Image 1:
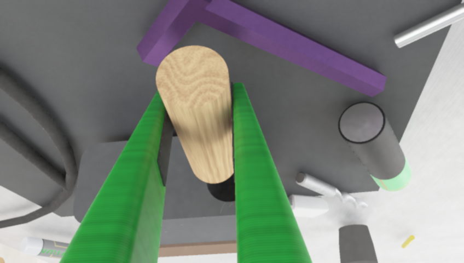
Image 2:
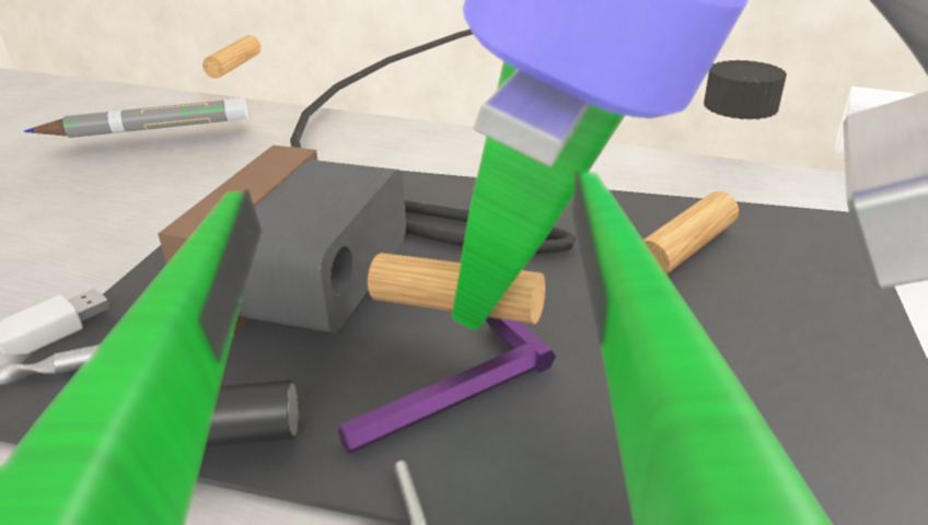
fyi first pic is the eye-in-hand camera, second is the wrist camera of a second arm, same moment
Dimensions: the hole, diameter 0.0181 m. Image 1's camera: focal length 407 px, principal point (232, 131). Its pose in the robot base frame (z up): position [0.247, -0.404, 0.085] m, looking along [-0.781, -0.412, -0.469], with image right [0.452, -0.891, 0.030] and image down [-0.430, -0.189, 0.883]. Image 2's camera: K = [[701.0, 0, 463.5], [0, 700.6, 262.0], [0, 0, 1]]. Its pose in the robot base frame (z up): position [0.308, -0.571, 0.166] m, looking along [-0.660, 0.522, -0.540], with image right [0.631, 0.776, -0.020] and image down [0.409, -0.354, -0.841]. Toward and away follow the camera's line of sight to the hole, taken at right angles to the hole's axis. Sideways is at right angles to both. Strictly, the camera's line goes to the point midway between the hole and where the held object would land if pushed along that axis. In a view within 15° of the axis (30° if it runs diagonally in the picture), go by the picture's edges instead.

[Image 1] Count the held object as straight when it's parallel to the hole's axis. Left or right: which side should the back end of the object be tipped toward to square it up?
Left

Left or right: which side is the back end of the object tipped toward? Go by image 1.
Right

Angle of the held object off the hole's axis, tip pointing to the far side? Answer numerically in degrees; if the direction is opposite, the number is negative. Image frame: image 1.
6

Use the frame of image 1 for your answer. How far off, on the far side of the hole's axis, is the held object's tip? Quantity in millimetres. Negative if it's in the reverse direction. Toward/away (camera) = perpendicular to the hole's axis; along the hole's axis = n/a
4.0

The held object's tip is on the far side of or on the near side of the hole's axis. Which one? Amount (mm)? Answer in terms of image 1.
Far side, 4.0 mm

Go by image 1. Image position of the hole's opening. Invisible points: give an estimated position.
(229, 179)

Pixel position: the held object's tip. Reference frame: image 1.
(213, 160)

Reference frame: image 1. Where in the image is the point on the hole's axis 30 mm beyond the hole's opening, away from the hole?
(216, 147)

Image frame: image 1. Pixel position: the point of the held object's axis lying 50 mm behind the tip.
(197, 96)

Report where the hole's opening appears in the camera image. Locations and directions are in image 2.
(342, 270)

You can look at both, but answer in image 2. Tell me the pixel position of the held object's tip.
(379, 276)

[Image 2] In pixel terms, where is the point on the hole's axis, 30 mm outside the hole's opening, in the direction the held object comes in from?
(419, 282)

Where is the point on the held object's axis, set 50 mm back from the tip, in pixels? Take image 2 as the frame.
(509, 294)

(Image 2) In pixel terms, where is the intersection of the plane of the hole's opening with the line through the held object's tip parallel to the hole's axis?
(347, 271)

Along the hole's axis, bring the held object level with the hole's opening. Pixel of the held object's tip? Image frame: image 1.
(219, 173)

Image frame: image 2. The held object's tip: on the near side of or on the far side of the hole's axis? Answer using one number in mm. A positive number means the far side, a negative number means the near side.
4.8

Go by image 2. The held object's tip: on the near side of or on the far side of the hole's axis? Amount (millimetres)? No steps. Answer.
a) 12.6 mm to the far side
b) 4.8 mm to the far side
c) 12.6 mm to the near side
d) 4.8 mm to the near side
b
